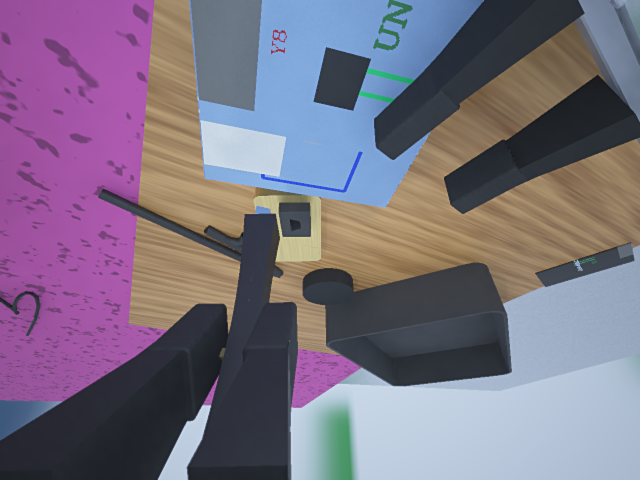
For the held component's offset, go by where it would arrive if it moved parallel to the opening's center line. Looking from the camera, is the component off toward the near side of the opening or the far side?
Near side

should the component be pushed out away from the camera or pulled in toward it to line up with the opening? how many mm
pushed out away from the camera, 34.3 mm

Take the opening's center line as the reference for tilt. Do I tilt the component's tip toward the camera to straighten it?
Yes.

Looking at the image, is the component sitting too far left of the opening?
Yes

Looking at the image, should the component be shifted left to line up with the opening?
No
